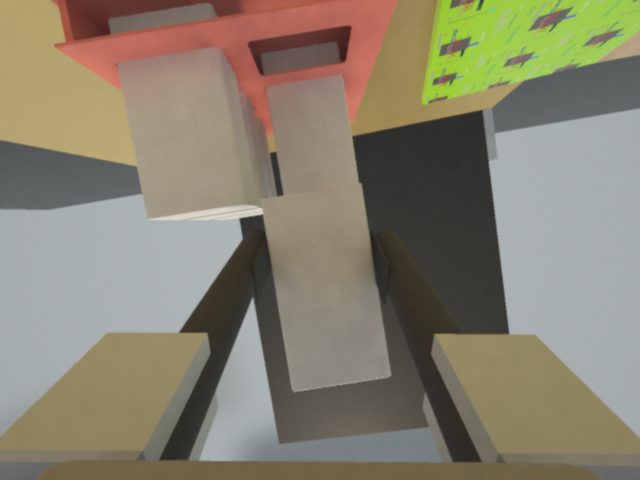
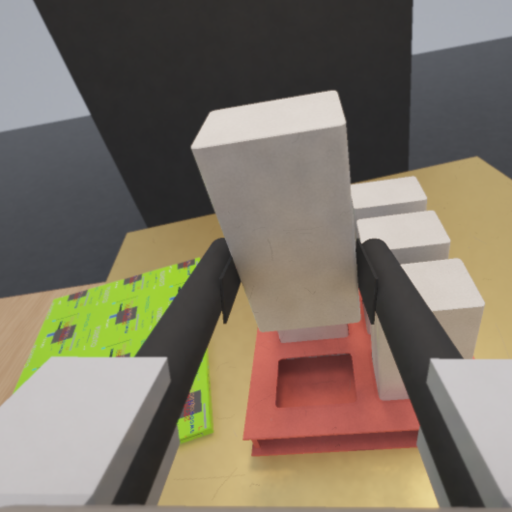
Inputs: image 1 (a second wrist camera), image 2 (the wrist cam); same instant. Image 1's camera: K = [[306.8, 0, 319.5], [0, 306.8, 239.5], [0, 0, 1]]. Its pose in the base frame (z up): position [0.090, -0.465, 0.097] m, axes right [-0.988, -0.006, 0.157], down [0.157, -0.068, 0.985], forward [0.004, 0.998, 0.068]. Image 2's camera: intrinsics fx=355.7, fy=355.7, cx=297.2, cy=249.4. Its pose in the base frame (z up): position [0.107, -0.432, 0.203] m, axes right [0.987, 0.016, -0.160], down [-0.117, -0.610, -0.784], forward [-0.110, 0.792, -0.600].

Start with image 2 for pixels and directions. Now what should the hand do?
Swing the grasped block's tail end 2° away from the camera, pivoting on its tip. Move the grasped block 5.2 mm left and 2.9 mm away from the camera. Then guide it straight in.
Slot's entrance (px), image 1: [301, 55]
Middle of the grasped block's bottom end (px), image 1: [311, 195]
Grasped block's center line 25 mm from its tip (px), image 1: [320, 247]
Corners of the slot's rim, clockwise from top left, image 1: [246, 43], [352, 26], [346, 64], [260, 78]
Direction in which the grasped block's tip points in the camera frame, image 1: [-0.16, -0.99, -0.03]
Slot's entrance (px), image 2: [314, 378]
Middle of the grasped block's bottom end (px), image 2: [308, 300]
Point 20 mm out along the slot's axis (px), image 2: [310, 357]
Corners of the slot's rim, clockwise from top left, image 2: [278, 357], [351, 351], [357, 401], [274, 407]
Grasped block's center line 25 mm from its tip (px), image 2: [299, 260]
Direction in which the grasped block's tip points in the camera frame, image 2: [0.16, 0.76, 0.63]
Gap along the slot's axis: 65.2 mm
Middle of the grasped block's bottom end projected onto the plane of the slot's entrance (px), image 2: [324, 380]
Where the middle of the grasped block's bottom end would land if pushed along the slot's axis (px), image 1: [289, 54]
